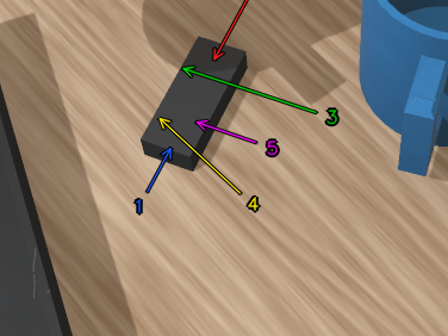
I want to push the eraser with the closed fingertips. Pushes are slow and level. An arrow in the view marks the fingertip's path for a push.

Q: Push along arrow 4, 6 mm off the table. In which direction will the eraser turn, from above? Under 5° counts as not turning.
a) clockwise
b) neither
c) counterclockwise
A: a
